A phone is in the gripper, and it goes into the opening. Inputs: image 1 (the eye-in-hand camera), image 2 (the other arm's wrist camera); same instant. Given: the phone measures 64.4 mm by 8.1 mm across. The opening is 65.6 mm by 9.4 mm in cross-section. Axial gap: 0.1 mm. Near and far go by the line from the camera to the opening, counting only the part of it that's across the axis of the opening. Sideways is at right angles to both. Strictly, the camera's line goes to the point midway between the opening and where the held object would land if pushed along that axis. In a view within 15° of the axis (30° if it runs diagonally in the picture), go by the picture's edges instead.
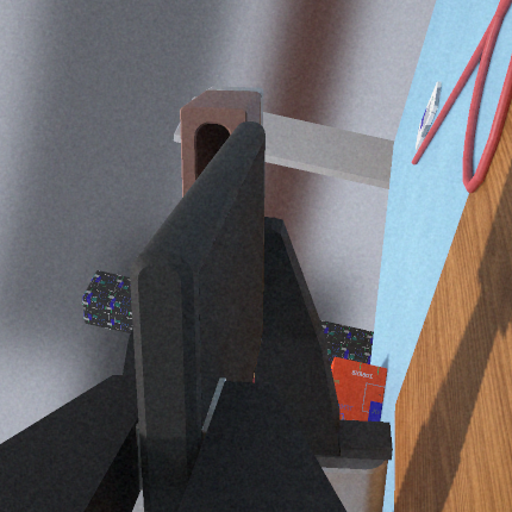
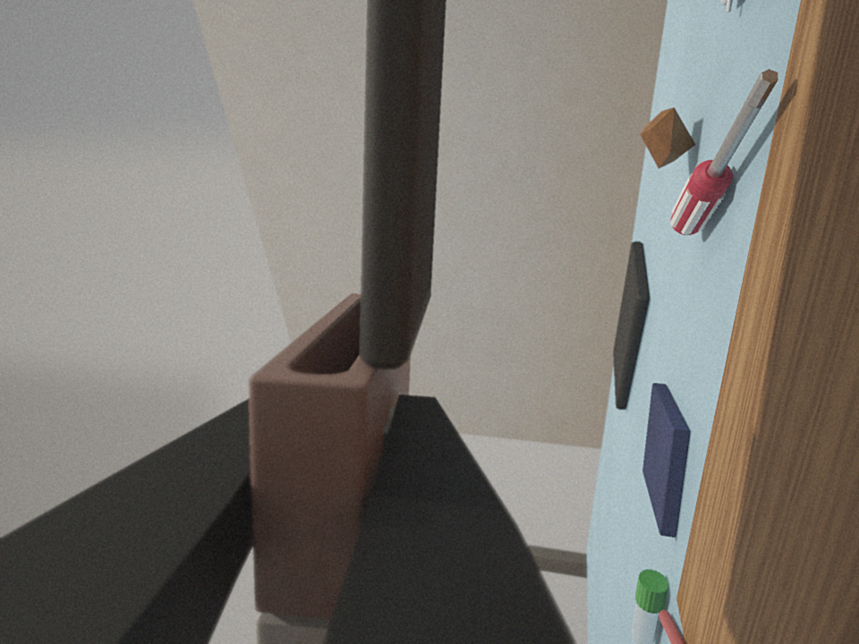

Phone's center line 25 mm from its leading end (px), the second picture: [408, 206]
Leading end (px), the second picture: [403, 325]
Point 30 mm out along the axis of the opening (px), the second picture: [358, 179]
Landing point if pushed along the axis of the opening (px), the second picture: [403, 325]
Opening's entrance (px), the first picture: [214, 240]
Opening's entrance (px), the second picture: [355, 324]
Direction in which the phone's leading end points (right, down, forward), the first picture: [0.04, -0.36, 0.93]
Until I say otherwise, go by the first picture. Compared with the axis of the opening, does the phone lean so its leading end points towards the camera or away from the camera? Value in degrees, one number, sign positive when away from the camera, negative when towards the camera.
0.0
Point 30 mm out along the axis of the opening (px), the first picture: [196, 278]
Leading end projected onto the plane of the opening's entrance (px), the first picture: [250, 236]
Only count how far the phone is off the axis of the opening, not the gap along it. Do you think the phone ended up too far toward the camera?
Yes
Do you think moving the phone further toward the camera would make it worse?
Yes
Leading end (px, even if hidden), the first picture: [250, 236]
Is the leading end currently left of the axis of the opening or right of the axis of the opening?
Right
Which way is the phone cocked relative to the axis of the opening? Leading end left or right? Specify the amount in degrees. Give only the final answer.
0.0°
